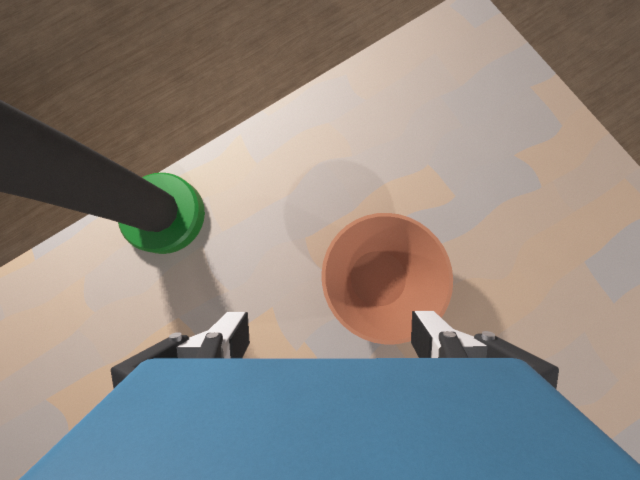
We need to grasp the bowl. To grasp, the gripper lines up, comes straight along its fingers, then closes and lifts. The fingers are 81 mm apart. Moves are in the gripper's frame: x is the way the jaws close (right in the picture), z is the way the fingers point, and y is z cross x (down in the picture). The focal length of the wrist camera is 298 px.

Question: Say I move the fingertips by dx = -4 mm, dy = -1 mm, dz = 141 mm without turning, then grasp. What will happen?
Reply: It swings in the fingers, since they grip too far from its center of mass.

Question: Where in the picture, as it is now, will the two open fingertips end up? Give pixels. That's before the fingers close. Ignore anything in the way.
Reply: [282, 258] and [366, 257]

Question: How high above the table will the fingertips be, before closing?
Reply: 42 mm
